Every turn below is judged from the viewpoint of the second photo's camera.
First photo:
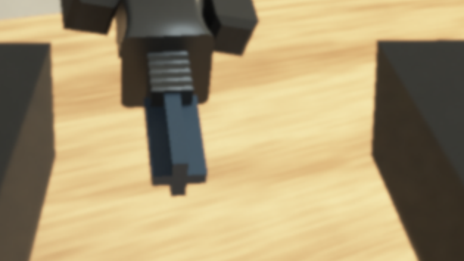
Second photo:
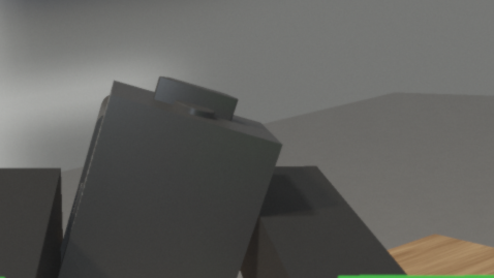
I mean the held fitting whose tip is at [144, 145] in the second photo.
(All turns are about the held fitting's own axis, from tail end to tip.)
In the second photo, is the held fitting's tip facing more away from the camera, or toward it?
Away
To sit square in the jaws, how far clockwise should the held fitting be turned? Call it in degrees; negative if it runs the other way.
-16
